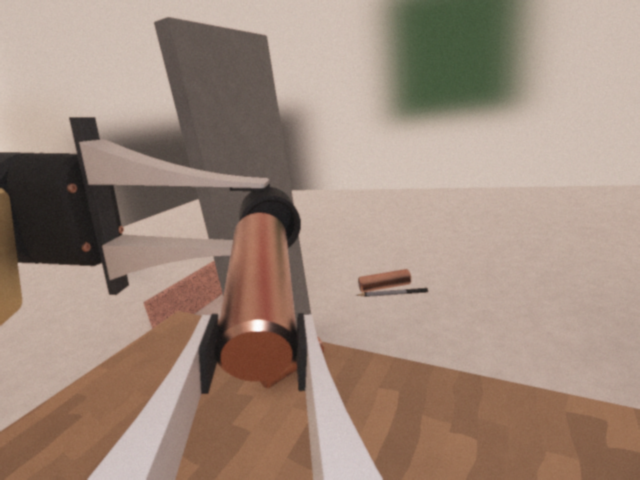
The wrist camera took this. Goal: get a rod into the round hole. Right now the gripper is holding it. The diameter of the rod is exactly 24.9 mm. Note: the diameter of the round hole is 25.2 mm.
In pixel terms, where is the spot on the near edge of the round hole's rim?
x=265, y=203
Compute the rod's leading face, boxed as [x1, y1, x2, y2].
[238, 215, 281, 252]
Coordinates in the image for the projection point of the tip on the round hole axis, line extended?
x=273, y=233
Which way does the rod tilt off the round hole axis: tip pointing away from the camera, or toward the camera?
toward
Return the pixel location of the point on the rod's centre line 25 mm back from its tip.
x=259, y=261
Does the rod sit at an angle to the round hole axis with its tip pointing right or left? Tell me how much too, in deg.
6 degrees right
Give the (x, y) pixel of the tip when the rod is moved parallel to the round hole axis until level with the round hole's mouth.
x=258, y=226
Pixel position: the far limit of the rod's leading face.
x=265, y=252
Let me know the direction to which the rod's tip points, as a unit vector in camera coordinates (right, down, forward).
[-0.13, -0.48, 0.87]
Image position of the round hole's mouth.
x=271, y=225
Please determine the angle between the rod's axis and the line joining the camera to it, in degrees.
28
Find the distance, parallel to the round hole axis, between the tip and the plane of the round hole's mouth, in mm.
13 mm
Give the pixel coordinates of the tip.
x=260, y=234
